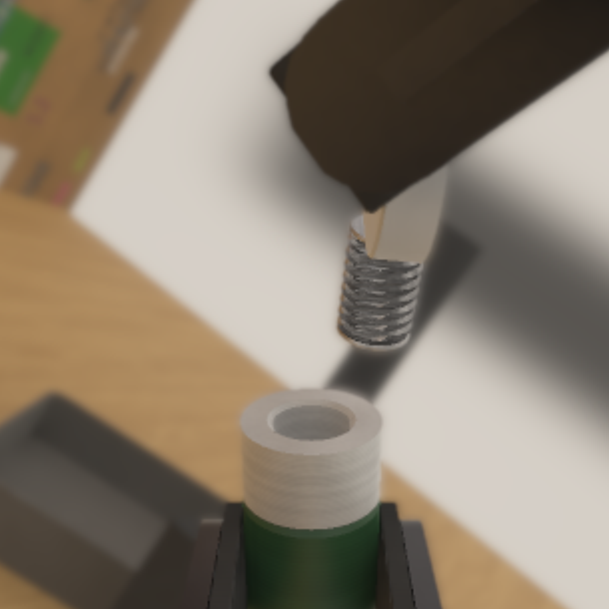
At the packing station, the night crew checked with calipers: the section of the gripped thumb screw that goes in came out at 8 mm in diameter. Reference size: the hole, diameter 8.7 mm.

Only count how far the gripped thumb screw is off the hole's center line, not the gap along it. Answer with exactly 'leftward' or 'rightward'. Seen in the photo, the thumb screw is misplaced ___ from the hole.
rightward

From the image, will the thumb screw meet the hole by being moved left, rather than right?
Yes

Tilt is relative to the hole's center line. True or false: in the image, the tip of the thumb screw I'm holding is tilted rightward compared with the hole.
False

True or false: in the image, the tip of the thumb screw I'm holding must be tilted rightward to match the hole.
True

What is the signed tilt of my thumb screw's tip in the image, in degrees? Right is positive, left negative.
-5.9°

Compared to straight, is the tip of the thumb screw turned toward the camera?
No

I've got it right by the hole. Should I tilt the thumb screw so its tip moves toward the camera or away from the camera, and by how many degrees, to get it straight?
Tip toward the camera, 7.0°

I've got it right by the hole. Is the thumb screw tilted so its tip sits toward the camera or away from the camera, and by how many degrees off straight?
Tip away from the camera, 7.0°

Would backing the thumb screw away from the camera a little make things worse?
No

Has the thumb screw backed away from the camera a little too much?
No

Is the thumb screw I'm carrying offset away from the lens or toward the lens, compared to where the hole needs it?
It's offset toward the lens.
